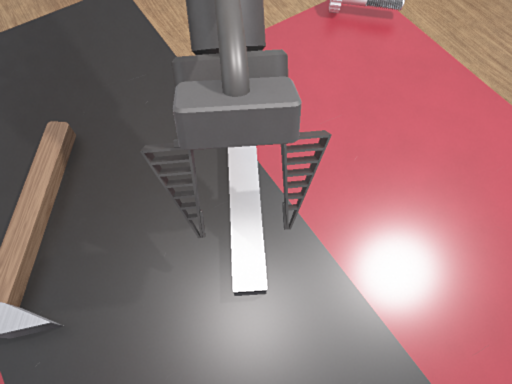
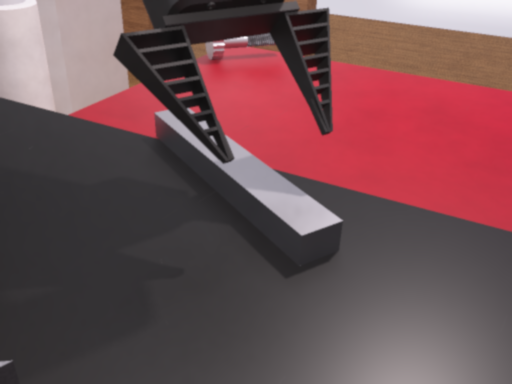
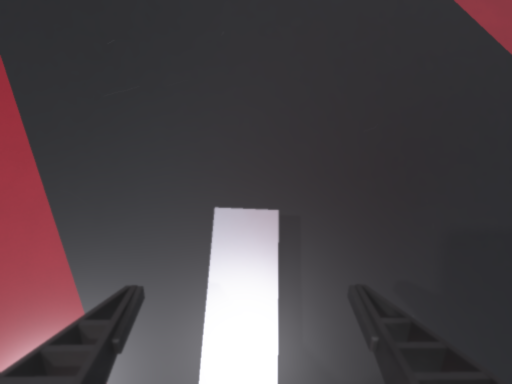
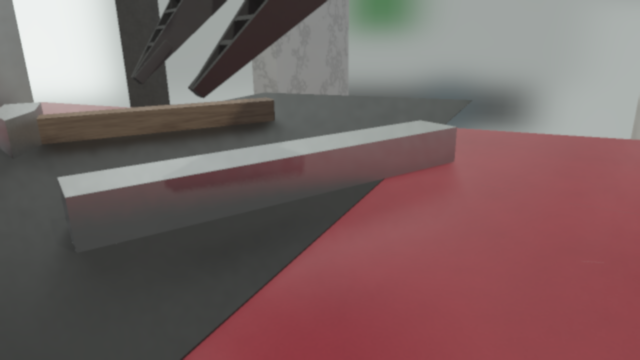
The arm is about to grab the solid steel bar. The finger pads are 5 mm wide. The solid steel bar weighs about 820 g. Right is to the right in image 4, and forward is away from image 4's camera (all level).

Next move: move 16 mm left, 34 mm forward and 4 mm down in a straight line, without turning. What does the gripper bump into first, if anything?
Nothing
